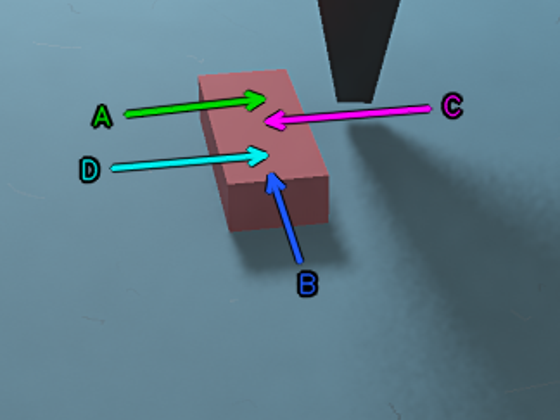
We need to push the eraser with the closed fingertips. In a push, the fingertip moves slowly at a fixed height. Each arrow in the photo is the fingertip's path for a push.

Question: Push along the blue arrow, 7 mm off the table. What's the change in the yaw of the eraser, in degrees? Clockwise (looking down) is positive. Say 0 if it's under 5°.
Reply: 0
